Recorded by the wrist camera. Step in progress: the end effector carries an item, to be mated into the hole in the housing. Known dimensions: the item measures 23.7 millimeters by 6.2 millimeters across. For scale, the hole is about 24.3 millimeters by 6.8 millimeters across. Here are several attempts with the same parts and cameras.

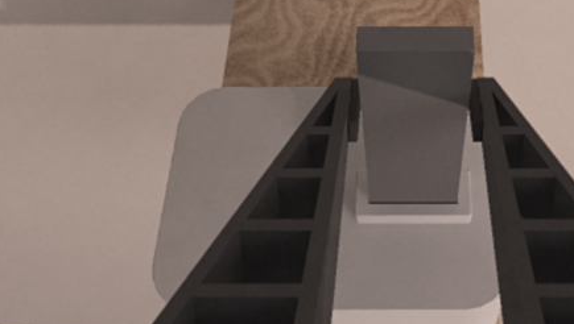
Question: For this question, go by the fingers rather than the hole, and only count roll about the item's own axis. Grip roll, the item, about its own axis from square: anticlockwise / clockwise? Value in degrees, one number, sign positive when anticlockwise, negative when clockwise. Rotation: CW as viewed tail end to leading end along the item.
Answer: 0
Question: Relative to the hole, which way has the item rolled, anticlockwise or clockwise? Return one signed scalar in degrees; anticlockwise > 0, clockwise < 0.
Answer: 0
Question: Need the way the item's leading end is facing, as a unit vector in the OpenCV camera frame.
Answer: [0.00, 0.58, 0.81]

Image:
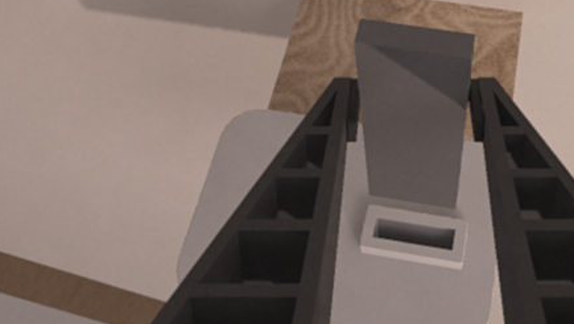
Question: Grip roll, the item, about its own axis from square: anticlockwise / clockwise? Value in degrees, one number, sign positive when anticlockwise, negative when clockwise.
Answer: -10
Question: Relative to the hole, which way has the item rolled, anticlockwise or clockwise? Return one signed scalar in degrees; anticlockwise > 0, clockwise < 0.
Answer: 0
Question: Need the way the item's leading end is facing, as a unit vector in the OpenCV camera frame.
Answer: [0.00, 0.58, 0.81]

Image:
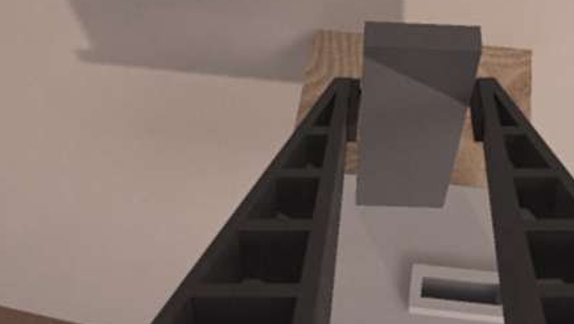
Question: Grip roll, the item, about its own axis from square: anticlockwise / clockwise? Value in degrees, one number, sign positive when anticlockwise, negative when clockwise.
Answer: 0
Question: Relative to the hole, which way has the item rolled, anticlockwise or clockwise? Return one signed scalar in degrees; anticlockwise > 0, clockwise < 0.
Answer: 6
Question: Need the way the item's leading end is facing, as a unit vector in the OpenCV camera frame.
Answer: [-0.07, 0.61, 0.79]

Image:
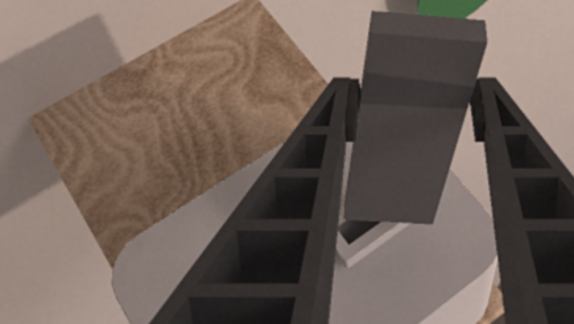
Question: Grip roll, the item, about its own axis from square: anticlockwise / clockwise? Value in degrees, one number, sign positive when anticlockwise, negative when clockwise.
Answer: 0
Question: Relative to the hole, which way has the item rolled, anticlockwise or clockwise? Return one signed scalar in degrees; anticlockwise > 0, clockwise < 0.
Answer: -37
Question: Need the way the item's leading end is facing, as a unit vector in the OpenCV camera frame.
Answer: [-0.13, 0.68, 0.72]

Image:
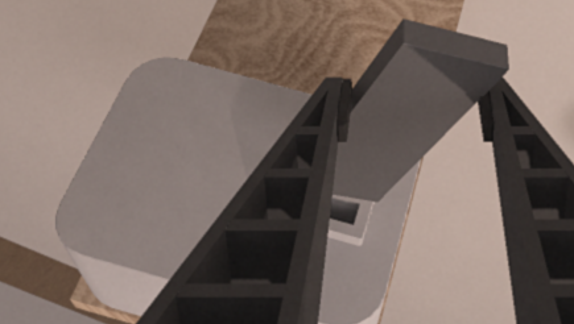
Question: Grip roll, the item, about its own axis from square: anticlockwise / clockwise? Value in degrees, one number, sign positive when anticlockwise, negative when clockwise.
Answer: 0
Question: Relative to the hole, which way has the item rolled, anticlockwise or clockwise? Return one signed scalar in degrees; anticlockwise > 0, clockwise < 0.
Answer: 14
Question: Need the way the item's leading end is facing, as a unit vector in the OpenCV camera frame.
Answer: [-0.39, 0.53, 0.75]

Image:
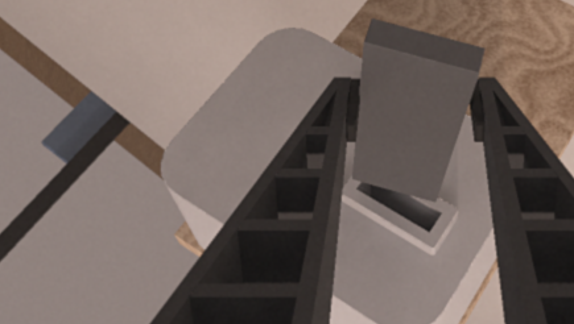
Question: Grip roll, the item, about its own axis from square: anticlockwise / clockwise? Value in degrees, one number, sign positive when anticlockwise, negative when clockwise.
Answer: -14
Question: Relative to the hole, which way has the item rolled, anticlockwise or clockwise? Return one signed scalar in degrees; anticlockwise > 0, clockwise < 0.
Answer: 18
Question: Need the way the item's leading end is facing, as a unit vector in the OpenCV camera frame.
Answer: [-0.09, 0.53, 0.85]

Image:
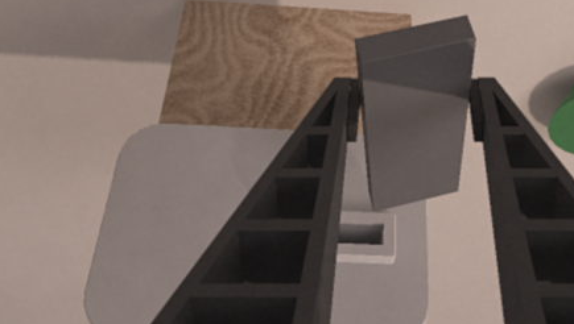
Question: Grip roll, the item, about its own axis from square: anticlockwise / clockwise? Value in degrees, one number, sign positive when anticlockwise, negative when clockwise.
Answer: 15
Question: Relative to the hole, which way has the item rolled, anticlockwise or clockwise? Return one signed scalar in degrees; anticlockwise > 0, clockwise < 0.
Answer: 15
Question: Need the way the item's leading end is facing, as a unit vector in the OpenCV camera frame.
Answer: [0.00, 0.58, 0.81]

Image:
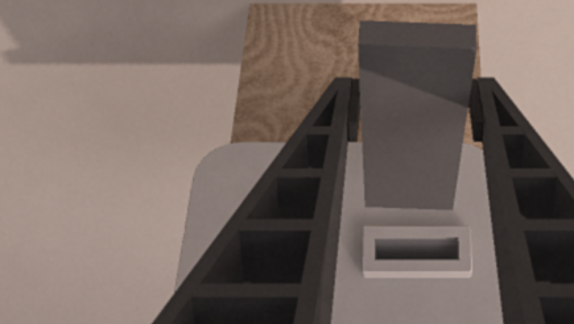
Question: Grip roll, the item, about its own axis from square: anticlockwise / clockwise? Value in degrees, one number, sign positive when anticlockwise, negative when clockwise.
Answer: -2
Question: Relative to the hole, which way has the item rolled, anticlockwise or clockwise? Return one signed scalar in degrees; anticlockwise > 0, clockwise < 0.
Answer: -2
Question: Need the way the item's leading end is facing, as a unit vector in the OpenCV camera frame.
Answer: [-0.02, 0.61, 0.79]
